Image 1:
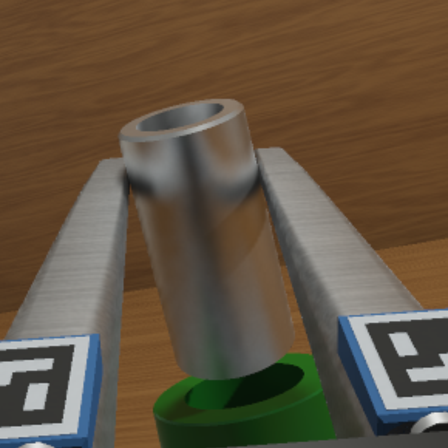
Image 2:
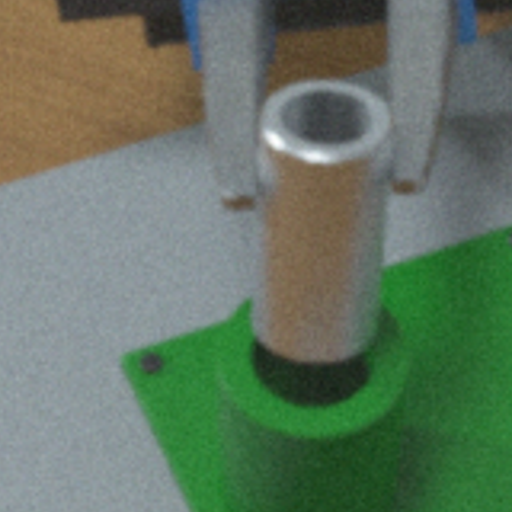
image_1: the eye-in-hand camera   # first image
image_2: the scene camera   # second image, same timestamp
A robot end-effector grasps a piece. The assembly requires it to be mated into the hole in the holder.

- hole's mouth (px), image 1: [243, 384]
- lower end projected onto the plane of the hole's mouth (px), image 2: [313, 346]
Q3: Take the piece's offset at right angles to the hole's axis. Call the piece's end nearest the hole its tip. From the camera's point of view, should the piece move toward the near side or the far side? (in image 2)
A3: Toward the near side.
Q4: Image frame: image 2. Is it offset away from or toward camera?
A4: Away
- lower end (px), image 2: [314, 320]
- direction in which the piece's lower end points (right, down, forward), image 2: [-0.06, 0.72, 0.69]
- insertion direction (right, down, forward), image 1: [0.22, 0.97, -0.08]
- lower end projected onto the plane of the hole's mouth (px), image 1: [244, 388]
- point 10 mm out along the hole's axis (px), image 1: [233, 337]
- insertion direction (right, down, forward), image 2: [-0.05, 0.52, 0.85]
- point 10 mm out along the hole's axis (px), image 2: [315, 327]
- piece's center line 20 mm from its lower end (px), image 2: [319, 241]
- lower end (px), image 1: [234, 343]
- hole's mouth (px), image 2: [313, 355]
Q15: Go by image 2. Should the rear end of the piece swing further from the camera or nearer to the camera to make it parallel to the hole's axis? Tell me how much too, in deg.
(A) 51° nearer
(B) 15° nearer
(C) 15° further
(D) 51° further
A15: B
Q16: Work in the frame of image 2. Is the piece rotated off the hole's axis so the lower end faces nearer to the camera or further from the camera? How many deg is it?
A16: 15° nearer
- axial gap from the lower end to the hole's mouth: 9 mm
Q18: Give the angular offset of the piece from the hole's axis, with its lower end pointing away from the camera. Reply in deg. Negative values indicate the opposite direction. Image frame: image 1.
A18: 15
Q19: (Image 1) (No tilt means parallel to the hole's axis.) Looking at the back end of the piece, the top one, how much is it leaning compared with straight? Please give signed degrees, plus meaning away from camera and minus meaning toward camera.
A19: -15°
